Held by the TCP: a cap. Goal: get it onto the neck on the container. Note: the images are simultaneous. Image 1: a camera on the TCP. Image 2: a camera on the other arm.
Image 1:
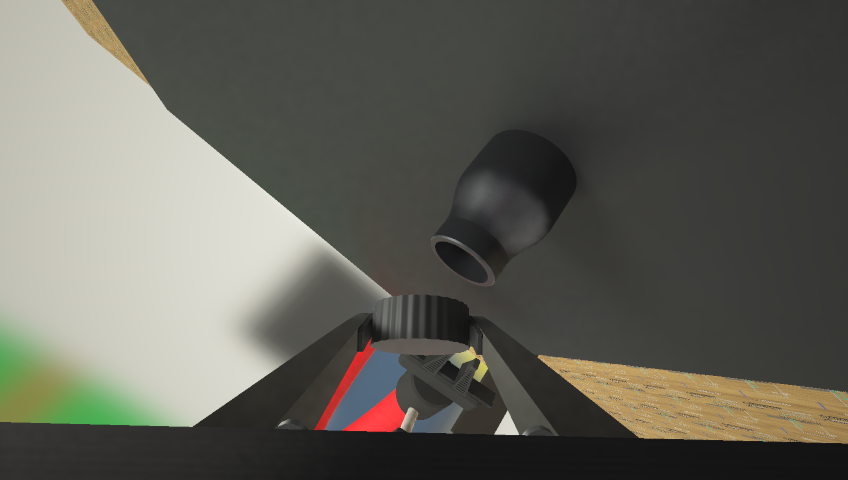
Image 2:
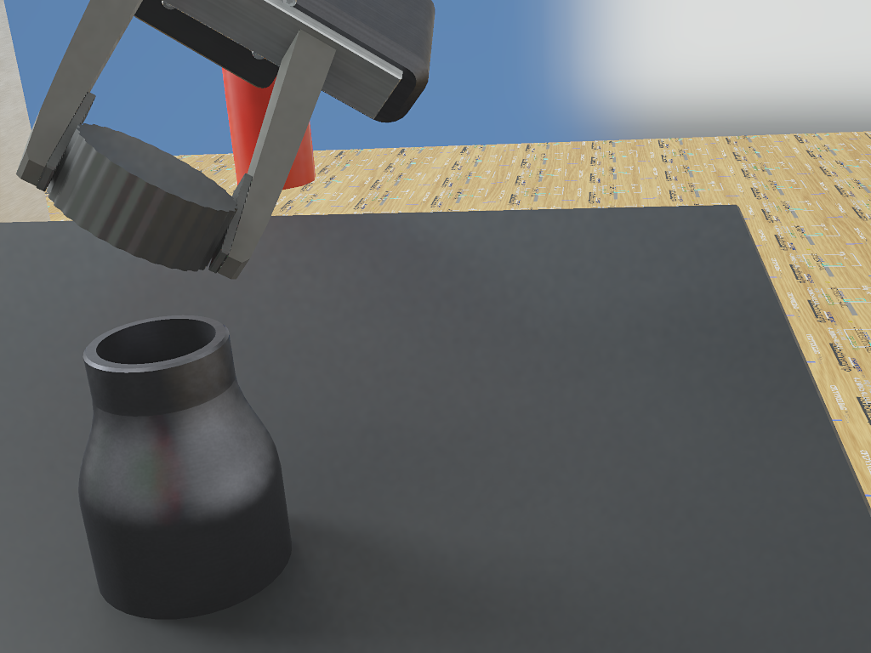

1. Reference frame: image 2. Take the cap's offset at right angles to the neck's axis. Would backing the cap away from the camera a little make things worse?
Yes
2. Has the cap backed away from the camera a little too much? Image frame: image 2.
Yes
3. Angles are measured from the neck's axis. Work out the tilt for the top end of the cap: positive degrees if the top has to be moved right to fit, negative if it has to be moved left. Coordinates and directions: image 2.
-34°
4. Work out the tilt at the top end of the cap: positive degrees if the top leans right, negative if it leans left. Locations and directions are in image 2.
+34°
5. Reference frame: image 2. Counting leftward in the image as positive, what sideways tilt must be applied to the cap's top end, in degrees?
34°
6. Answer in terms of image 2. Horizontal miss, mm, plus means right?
-1.6 mm
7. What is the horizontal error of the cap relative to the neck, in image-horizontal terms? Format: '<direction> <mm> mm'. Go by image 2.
left 1.6 mm
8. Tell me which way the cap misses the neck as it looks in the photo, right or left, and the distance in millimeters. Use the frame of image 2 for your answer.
Left, 1.6 millimeters
